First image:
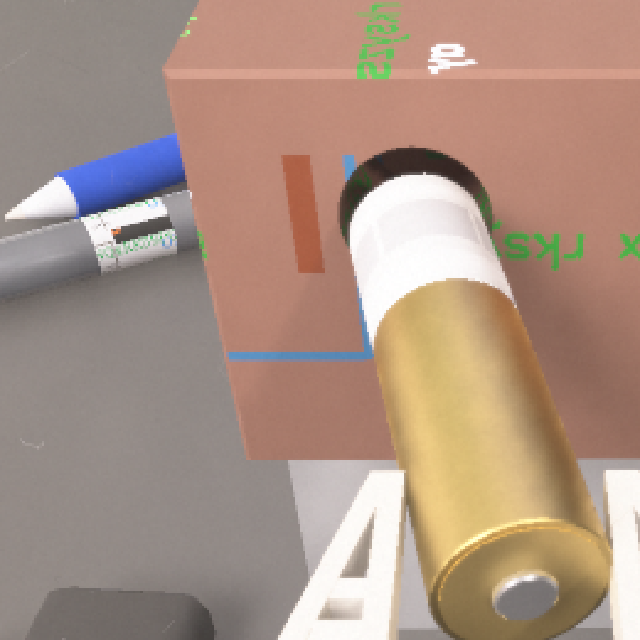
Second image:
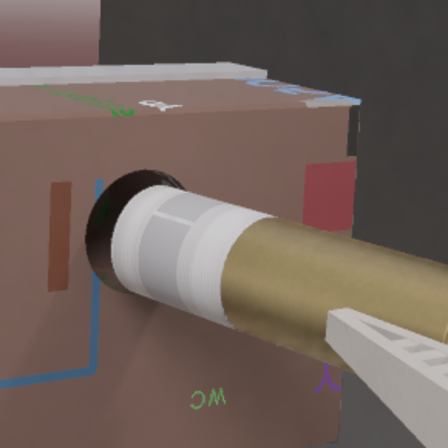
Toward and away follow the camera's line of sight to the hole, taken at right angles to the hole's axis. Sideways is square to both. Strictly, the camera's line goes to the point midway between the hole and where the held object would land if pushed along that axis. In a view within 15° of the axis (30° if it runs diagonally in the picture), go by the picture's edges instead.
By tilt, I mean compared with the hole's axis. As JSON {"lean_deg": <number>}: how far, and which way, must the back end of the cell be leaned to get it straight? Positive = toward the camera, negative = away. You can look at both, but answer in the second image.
{"lean_deg": 11}
